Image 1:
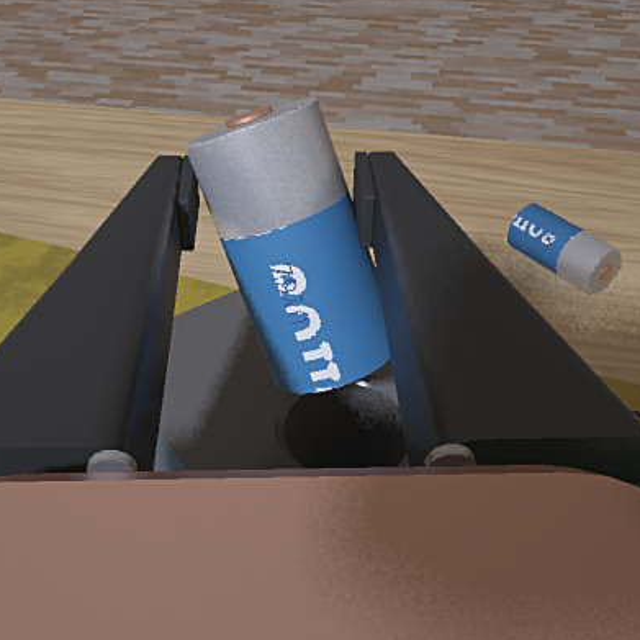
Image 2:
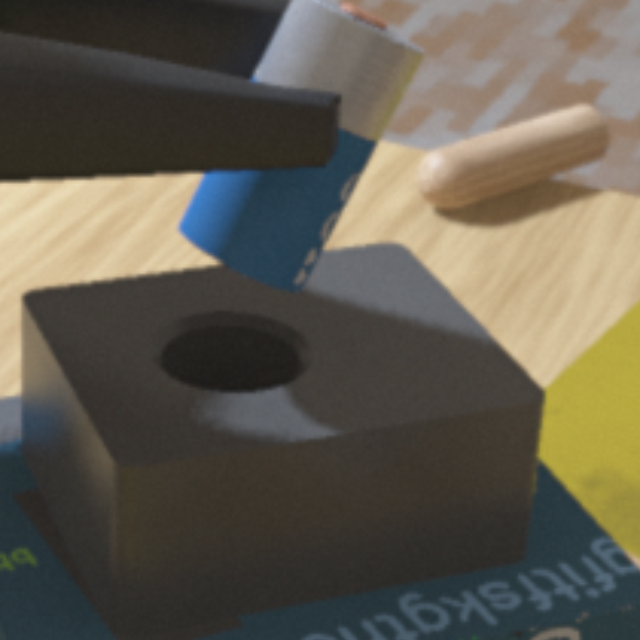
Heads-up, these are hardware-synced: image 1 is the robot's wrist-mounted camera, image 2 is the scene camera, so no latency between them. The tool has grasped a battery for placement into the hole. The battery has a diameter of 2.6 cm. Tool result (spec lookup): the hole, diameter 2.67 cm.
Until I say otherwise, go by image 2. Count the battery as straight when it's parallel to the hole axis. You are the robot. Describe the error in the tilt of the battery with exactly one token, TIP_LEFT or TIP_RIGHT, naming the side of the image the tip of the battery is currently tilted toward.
TIP_LEFT

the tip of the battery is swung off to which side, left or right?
left

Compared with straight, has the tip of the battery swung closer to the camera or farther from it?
closer

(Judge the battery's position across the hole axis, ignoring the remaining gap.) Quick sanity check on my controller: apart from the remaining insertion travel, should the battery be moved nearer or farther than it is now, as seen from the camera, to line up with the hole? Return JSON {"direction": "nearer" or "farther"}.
{"direction": "nearer"}

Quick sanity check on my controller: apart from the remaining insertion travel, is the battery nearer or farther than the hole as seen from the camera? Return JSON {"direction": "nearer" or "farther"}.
{"direction": "farther"}

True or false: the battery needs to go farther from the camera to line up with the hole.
False
